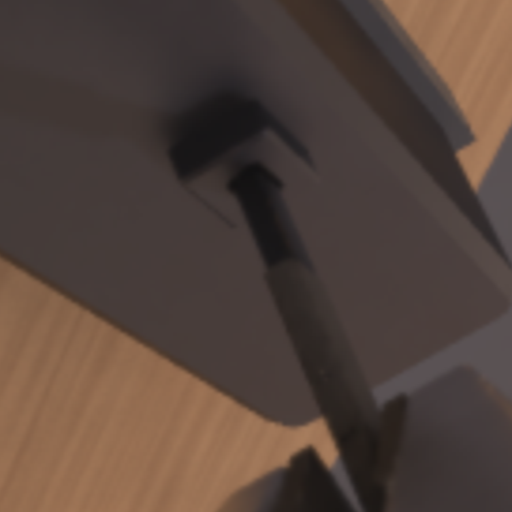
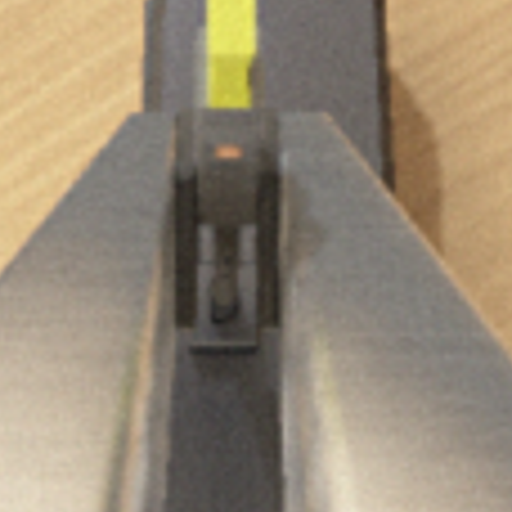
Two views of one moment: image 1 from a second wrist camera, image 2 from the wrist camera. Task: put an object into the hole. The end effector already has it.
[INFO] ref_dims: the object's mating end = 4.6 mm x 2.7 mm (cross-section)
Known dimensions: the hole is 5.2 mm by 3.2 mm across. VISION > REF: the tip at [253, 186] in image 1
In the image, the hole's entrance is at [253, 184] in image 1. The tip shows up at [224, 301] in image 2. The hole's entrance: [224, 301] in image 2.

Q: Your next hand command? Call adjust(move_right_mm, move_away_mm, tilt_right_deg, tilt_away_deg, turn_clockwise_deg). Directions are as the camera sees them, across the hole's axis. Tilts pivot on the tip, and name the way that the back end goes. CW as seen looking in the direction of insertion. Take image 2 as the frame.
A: adjust(0.0, 0.0, 0, 0, 0)
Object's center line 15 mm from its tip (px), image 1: [320, 341]
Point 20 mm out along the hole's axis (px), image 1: [345, 394]
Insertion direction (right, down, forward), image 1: [-0.39, -0.80, 0.45]
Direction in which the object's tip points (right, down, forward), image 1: [-0.39, -0.81, 0.45]
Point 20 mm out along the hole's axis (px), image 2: [225, 241]
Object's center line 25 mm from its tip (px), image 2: [226, 223]
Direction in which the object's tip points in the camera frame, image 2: [-0.02, 0.53, 0.84]
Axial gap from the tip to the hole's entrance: 0 mm
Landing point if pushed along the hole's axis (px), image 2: [224, 301]
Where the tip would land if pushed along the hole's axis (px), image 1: [253, 184]
